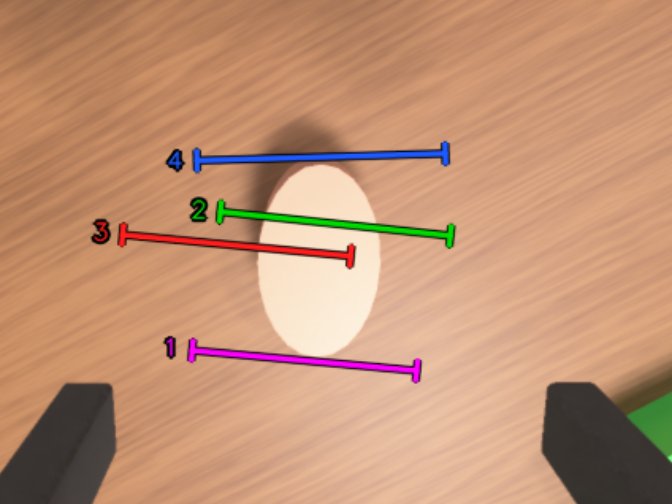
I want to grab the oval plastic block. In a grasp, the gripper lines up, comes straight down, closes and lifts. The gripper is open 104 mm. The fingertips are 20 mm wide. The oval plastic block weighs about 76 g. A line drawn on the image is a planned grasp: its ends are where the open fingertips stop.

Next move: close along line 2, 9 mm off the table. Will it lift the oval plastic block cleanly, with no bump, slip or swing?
Yes.
